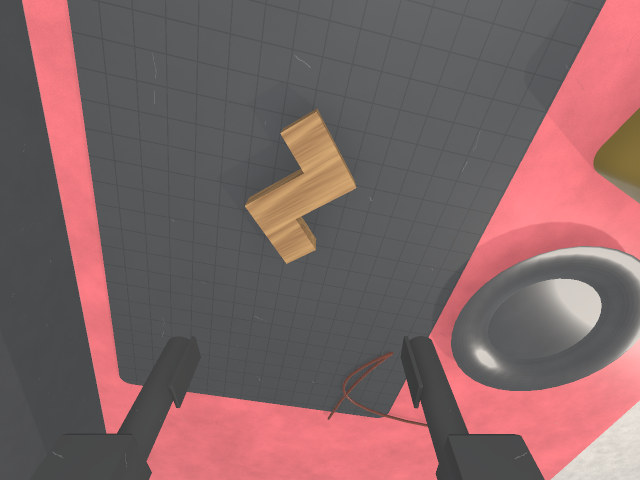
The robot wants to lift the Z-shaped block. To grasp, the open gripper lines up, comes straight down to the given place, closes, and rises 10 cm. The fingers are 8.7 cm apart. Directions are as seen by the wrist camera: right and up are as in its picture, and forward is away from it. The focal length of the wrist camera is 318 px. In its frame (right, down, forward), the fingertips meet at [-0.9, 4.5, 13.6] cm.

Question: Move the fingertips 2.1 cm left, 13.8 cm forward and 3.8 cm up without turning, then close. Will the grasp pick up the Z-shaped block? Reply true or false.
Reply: true
